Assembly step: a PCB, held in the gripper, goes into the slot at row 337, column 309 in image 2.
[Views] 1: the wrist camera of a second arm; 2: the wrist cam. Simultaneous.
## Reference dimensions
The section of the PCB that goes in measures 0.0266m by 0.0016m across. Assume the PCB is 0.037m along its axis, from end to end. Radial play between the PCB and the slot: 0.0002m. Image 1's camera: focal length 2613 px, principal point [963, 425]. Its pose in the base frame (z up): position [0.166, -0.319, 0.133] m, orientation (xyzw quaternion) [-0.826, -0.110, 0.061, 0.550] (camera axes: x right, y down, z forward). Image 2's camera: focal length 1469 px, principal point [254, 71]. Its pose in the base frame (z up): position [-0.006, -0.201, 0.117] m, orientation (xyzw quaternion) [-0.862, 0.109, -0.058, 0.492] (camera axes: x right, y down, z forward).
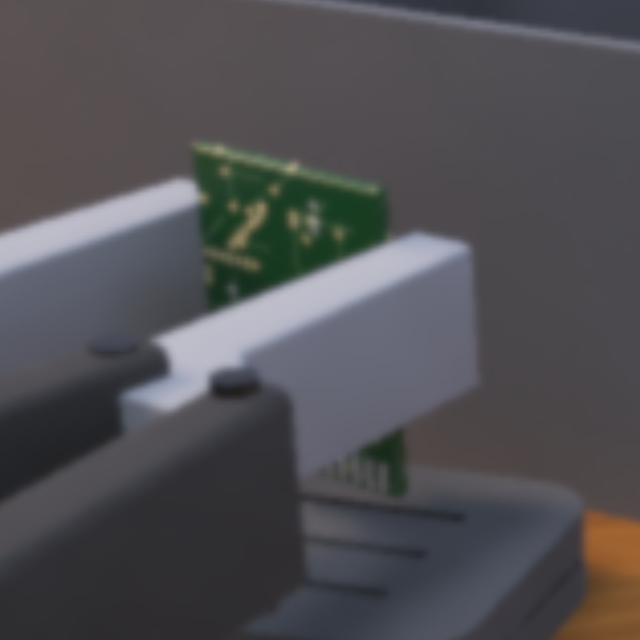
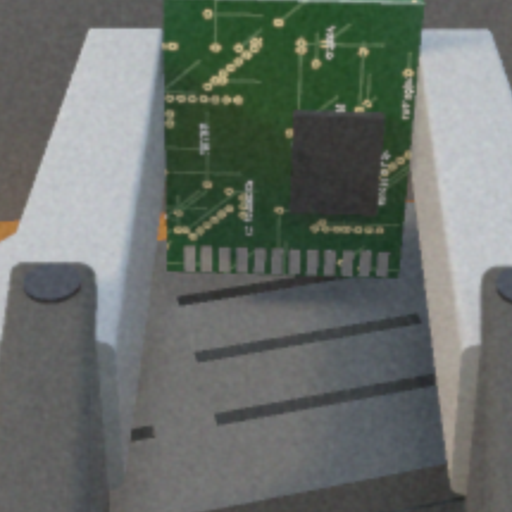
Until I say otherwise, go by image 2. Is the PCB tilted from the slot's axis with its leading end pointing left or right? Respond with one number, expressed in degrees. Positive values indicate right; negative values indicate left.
-2

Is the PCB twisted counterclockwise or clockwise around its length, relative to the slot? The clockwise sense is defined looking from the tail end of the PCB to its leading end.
Clockwise

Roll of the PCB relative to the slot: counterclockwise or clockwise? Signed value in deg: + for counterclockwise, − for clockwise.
-15

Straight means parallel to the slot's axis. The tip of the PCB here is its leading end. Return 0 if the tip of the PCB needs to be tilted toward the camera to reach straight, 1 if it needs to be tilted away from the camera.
0

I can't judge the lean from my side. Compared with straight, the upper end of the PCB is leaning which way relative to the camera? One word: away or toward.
toward

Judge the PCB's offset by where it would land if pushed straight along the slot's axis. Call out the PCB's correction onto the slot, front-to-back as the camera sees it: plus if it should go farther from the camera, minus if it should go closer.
-3.4 mm
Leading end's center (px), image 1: [313, 468]
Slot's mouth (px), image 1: [317, 540]
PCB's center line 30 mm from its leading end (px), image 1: [292, 222]
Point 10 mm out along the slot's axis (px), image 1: [311, 459]
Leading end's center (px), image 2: [282, 271]
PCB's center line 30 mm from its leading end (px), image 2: [291, 49]
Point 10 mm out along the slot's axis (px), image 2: [310, 269]
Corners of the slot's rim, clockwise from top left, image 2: [193, 352], [417, 313], [422, 323], [197, 363]
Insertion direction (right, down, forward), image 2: [0.01, 0.86, 0.51]
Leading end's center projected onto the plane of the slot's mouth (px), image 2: [282, 318]
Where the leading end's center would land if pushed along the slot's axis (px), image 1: [317, 523]
